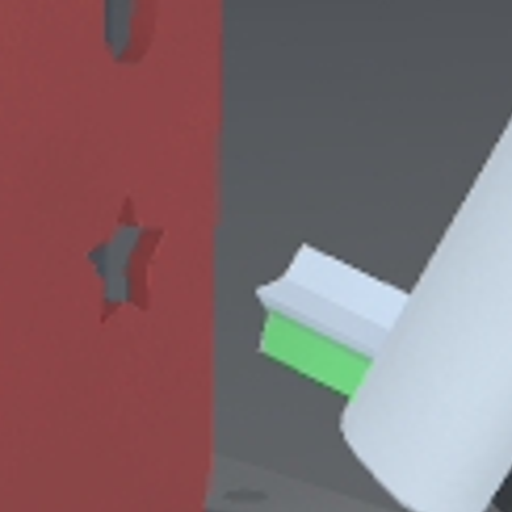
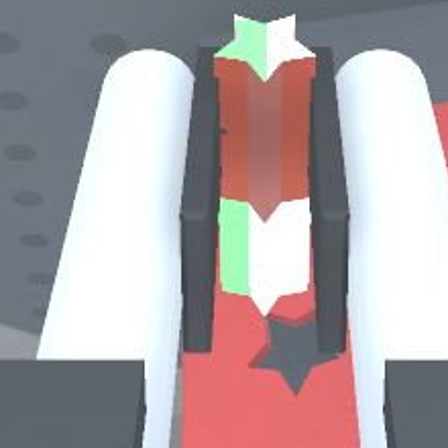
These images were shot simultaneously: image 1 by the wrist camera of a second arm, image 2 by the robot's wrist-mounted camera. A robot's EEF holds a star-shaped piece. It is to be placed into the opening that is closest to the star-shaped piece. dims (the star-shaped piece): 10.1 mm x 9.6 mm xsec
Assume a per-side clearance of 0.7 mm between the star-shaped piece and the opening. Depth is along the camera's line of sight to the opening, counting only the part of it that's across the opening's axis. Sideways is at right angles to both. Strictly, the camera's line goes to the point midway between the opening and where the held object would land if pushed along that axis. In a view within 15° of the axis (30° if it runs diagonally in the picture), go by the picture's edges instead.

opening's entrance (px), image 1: (127, 263)
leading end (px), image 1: (292, 299)
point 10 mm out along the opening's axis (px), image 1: (219, 277)
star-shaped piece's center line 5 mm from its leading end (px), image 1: (332, 320)
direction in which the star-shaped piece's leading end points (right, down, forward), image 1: [-0.59, -0.40, 0.71]
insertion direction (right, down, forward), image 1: [-0.75, -0.17, 0.64]
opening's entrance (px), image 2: (294, 345)
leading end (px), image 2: (264, 279)
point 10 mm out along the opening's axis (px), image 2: (278, 313)
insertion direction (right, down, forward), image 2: [0.21, 0.57, 0.79]
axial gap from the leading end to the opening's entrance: 18 mm
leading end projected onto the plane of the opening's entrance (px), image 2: (294, 338)
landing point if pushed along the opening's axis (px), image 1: (127, 273)
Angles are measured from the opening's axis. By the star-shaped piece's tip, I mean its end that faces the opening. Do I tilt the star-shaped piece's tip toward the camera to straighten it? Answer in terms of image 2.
No.
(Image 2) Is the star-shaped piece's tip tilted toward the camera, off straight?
Yes.
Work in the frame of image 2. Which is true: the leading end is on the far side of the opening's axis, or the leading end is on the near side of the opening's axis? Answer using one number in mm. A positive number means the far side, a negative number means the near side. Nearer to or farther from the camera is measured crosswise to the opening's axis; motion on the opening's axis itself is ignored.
1
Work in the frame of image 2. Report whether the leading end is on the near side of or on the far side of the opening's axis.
far side
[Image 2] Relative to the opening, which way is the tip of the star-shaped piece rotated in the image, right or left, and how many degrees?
Left, 16 degrees
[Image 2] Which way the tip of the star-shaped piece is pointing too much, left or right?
It points too much to the left.
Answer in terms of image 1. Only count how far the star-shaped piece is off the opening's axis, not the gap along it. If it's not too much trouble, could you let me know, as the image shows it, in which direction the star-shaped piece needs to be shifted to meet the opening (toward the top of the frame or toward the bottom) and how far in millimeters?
Toward the top of the frame, 1 mm
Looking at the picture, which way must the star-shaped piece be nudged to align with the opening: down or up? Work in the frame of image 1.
Up
